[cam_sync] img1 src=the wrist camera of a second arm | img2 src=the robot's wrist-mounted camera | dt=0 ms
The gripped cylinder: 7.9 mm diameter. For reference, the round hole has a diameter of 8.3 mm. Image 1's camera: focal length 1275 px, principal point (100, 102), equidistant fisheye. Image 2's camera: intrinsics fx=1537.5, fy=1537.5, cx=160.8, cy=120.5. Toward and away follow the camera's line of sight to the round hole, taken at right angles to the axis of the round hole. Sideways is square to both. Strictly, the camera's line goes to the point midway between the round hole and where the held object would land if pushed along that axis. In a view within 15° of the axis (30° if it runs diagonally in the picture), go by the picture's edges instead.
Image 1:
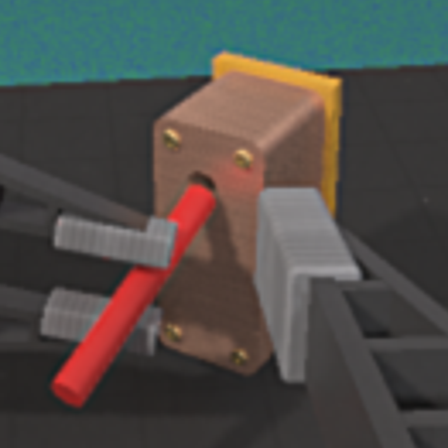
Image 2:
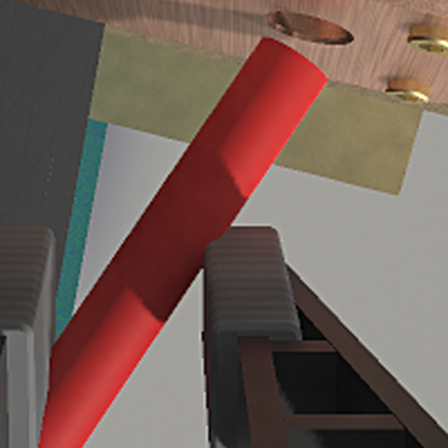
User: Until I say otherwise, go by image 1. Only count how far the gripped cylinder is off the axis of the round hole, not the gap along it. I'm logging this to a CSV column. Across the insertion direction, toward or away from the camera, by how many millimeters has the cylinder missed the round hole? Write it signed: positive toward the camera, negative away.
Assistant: 0.8

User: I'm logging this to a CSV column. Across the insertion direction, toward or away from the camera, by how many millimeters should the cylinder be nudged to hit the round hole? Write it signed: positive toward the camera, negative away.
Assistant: -0.8

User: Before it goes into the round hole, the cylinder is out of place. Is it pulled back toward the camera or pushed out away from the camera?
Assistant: Pulled back

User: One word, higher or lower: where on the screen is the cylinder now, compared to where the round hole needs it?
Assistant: lower

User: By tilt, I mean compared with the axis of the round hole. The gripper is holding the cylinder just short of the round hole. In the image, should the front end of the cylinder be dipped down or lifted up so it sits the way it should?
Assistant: down

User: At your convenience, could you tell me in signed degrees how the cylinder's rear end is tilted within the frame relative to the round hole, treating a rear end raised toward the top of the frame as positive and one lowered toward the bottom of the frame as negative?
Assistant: -14°

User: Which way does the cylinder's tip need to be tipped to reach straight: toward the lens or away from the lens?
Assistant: Away from the lens, by 14°.

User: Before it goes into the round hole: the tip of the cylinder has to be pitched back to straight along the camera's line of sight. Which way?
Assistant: Away from the lens
